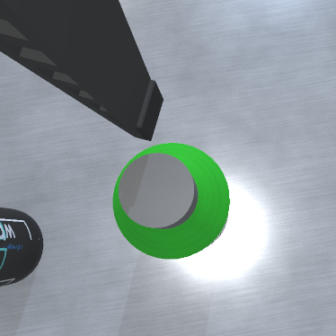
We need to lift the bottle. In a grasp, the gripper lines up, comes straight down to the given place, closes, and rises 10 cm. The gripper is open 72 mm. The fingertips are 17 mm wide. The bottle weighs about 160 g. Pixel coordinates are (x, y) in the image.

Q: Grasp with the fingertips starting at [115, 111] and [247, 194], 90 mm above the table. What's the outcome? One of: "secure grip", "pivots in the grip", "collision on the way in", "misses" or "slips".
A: slips
